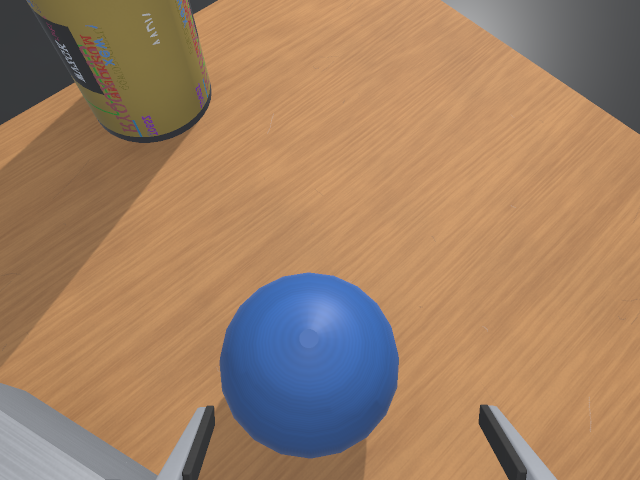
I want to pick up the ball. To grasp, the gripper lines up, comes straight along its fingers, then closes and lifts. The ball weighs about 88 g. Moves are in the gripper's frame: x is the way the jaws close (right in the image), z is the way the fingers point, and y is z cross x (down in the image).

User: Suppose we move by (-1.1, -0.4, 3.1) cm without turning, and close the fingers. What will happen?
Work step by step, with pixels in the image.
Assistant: Open fingertips: (199, 353) and (419, 352)
Their height above the table: 4.5 cm
Way in: clear.
The fingers overlap it by 2.3 cm from their tips.
Width at the pads: 6.1 cm
Once gripped, the pads press on it about 15° from head-on.
Weight: about 88 g
Center of mass: (309, 361)
The pads can hold that.
Answer: It's held firmly, and lifts cleanly.
